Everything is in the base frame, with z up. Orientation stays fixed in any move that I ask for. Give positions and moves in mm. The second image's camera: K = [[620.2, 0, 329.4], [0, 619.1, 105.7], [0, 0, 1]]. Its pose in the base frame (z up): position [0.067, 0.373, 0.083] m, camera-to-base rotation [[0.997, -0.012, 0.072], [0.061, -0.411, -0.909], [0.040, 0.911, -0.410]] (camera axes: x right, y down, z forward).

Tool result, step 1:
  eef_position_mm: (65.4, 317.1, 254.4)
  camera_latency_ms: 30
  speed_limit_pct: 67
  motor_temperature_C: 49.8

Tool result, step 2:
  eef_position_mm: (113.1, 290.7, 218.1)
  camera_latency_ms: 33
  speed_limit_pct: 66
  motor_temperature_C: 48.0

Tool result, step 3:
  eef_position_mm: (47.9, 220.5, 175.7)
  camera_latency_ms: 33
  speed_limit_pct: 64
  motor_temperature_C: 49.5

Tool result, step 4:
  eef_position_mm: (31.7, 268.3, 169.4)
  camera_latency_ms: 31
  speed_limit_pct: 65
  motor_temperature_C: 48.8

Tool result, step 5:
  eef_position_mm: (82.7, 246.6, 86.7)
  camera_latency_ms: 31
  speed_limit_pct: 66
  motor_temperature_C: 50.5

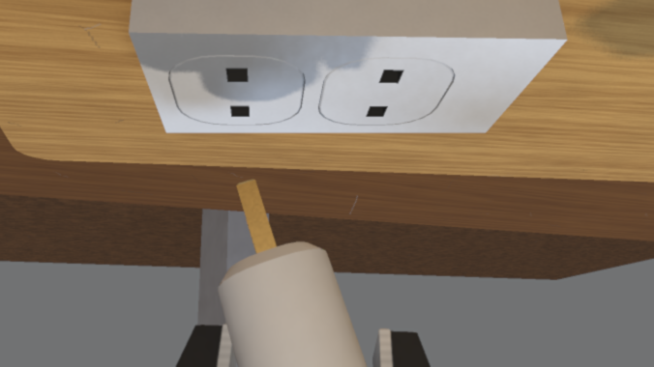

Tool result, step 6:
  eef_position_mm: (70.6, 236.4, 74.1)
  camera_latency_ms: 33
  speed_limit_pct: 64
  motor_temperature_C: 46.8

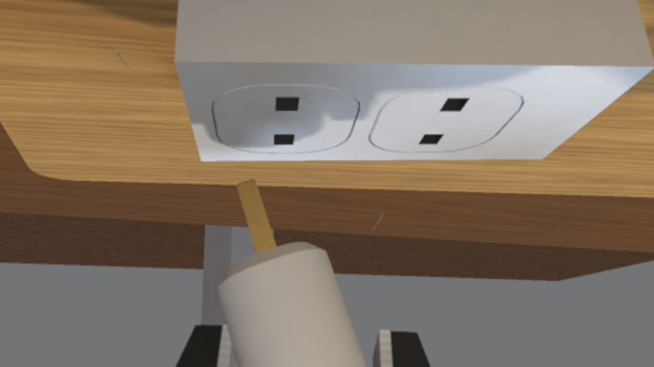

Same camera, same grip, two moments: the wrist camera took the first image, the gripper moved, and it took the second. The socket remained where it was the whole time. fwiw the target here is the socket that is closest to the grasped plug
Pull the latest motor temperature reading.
46.8 C

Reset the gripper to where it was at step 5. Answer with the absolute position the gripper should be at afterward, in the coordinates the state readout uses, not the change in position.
(82.7, 246.6, 86.7)

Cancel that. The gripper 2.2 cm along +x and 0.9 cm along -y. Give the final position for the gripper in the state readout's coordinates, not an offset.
(92.6, 227.4, 74.1)
